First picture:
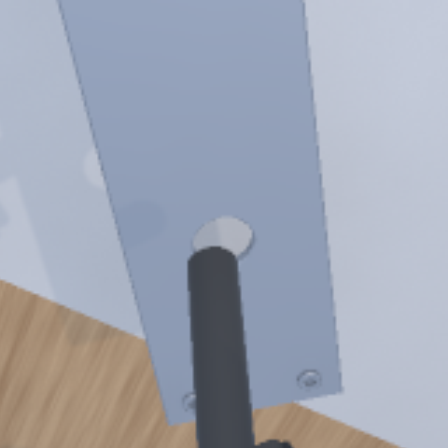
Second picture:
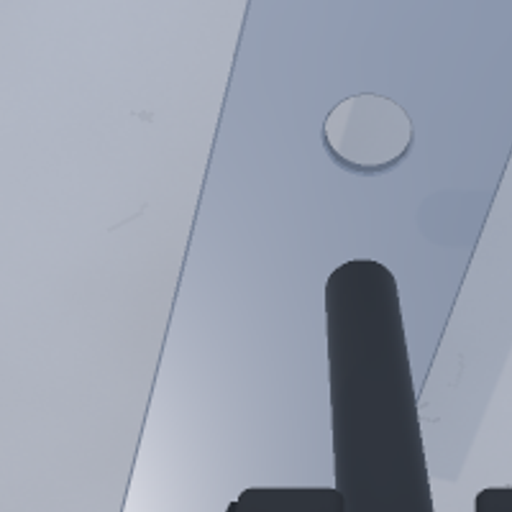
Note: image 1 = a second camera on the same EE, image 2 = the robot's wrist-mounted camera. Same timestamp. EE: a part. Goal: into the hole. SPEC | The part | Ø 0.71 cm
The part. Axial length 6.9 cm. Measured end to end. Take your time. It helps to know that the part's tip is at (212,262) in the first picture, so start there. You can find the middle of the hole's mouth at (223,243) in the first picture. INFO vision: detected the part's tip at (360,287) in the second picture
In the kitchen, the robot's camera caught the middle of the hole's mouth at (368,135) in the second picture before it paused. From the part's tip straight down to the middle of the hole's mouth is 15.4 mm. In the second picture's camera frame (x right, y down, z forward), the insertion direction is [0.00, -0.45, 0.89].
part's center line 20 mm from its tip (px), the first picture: (220,367)
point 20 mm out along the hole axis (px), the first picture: (239,326)
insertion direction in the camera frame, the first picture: [-0.01, -0.73, 0.68]
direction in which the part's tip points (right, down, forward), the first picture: [0.03, -0.80, 0.60]
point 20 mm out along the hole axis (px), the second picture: (361,234)
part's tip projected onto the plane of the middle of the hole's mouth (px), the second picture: (365,207)
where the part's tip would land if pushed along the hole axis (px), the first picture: (201,200)
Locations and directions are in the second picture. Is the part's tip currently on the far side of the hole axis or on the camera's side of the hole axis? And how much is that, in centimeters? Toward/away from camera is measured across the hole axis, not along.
0.89 cm to the far side
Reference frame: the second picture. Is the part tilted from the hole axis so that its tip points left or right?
left
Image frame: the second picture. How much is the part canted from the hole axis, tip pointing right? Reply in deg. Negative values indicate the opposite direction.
-5
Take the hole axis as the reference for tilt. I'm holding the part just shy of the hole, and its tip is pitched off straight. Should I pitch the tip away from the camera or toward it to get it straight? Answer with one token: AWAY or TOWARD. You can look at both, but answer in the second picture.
TOWARD
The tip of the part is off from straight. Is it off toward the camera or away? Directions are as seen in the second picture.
away
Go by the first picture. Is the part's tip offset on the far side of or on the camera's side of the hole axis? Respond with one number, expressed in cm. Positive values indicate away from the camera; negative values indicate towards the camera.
-0.87
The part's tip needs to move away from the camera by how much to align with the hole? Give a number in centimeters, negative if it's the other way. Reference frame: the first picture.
+0.87
